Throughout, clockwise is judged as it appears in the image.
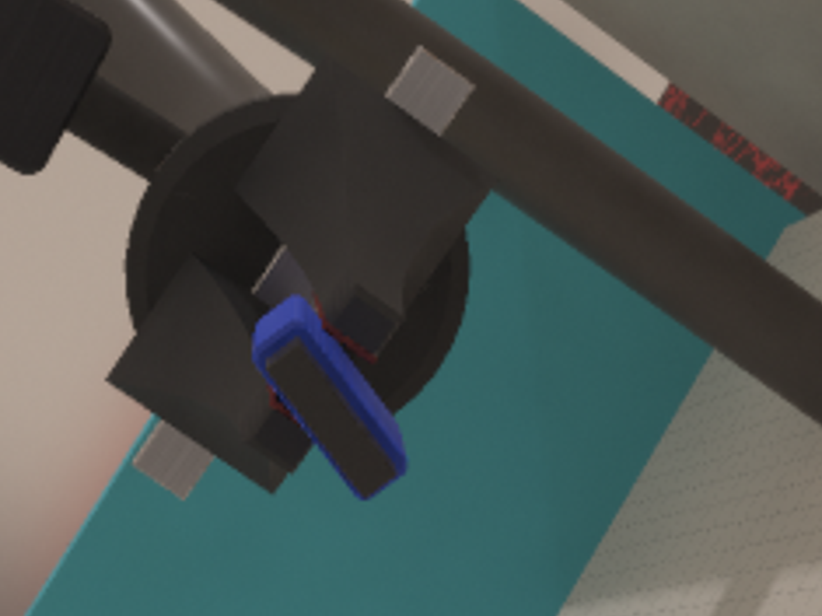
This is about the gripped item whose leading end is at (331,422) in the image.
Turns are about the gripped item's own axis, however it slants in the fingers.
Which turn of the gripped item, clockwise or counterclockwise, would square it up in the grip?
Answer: Counterclockwise
